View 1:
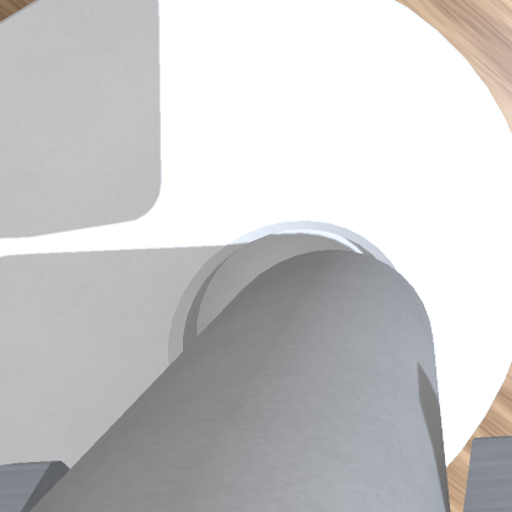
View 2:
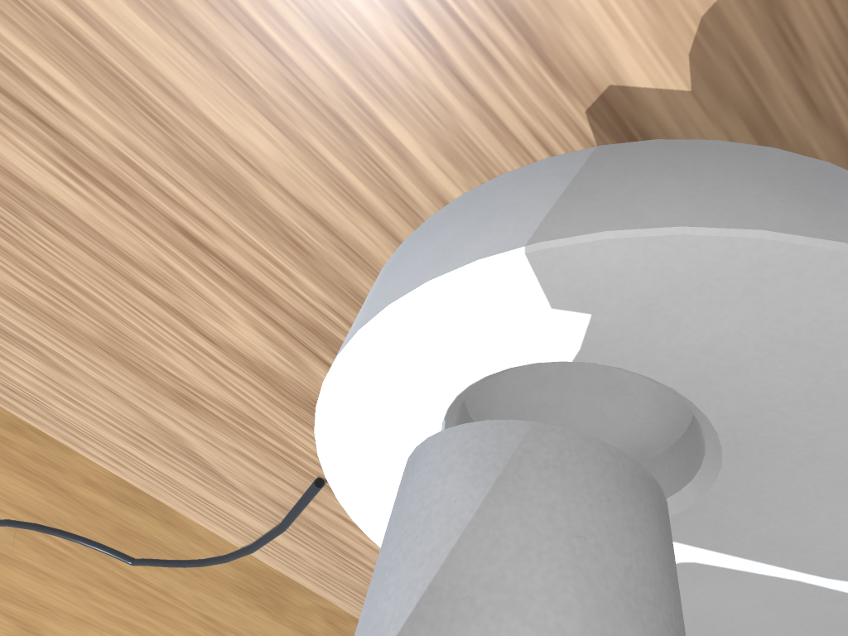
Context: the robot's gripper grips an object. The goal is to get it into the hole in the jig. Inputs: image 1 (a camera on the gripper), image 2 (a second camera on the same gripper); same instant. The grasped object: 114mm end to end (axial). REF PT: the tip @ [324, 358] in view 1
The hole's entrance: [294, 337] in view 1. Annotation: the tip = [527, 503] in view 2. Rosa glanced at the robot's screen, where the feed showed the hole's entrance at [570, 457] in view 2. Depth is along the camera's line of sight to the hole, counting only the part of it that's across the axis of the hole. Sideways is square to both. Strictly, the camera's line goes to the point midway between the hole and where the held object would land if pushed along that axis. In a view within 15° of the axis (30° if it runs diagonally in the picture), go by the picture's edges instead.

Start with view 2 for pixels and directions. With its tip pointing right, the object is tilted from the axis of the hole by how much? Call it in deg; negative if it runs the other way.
0.0
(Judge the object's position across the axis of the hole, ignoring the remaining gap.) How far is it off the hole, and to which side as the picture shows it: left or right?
6.5 mm to the left
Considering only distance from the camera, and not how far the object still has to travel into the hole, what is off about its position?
It is too close to the camera
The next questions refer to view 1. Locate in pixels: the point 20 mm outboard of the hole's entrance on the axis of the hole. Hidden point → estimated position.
[277, 370]
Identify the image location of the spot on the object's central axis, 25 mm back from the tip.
[306, 409]
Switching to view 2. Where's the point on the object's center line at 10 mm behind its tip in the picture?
[521, 567]
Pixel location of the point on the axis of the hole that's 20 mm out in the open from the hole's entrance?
[568, 575]
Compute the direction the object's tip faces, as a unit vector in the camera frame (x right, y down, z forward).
[0.23, -0.63, 0.74]
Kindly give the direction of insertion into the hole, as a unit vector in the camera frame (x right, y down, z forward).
[0.23, -0.63, 0.74]
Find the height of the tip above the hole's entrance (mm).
11.2 mm
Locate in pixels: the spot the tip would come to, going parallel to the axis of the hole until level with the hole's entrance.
[532, 444]
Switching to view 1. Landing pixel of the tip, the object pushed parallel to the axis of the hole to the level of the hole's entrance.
[330, 340]
